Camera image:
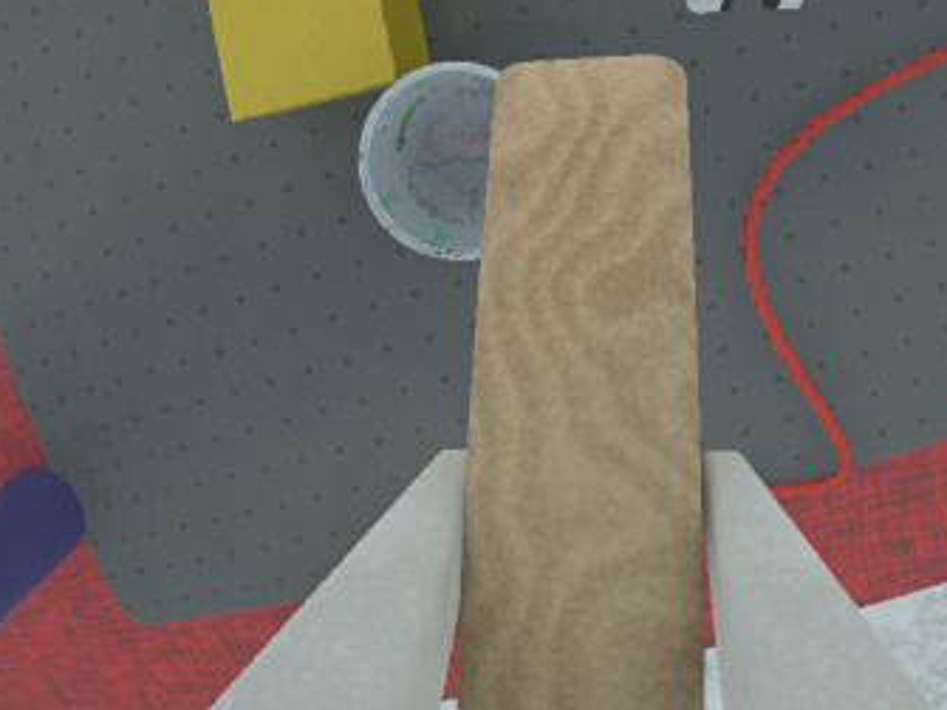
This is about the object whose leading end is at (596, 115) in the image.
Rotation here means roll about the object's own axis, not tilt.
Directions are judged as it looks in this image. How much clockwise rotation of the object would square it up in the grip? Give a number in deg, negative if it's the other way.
4.6

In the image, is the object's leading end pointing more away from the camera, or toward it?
Away
